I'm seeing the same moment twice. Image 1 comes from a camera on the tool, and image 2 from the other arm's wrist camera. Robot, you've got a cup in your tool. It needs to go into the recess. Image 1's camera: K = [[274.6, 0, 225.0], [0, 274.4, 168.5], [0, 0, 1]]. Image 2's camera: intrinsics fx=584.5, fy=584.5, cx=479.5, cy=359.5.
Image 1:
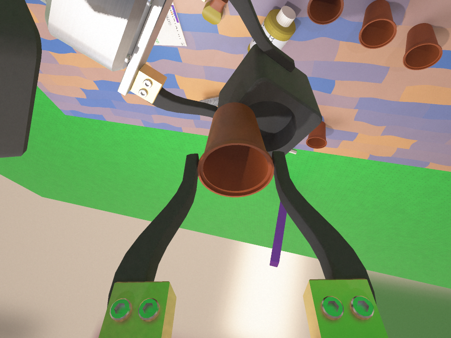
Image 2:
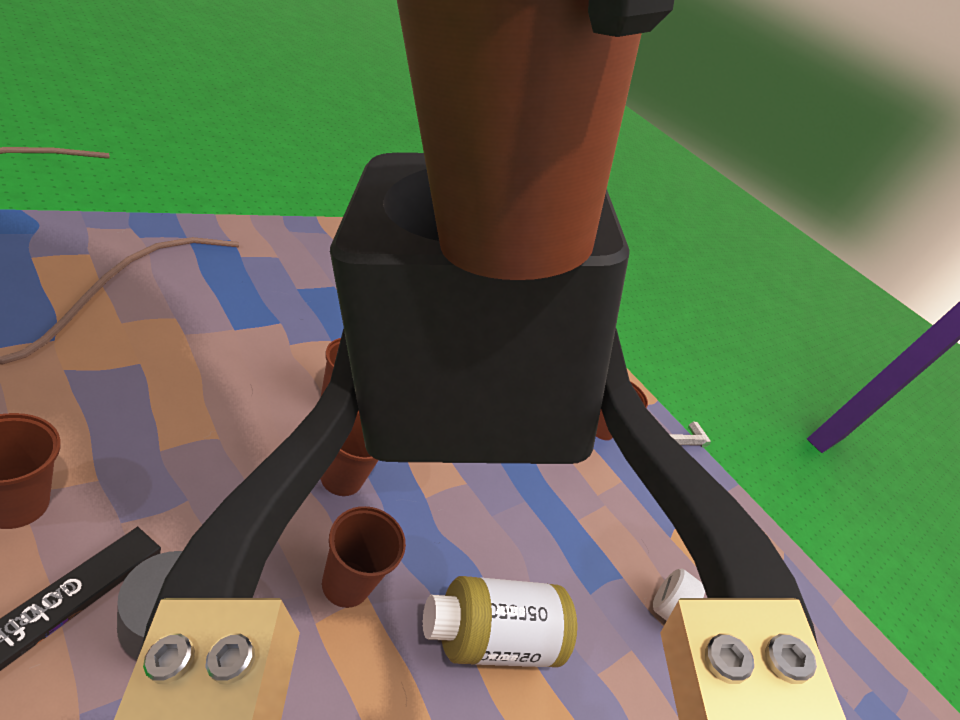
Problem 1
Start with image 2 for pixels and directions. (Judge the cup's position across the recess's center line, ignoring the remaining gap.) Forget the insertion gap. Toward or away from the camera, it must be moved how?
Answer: Away from the camera
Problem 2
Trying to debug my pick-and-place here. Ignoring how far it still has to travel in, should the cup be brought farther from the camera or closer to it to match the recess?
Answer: Farther
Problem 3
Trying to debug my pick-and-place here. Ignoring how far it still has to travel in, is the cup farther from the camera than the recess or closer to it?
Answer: Closer
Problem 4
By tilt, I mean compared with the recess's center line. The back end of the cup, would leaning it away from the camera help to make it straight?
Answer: No
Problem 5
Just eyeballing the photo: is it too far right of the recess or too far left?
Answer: It's too far right.
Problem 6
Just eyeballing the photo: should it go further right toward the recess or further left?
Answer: It should go further left.
